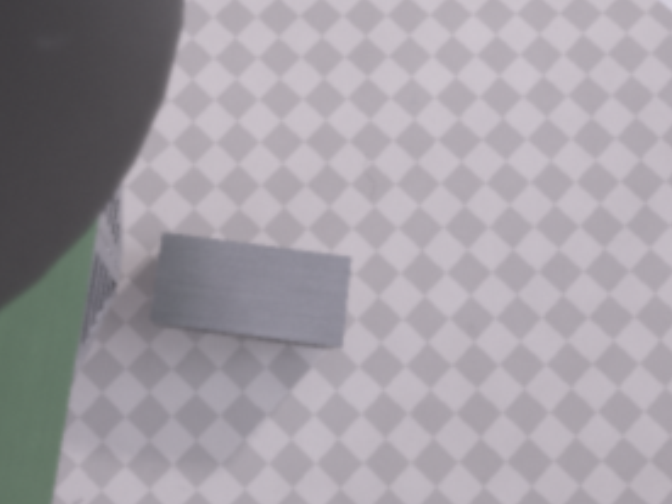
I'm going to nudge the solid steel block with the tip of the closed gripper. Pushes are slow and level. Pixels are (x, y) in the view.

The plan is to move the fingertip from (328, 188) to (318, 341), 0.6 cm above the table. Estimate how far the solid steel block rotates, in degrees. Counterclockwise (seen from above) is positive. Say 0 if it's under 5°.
-54
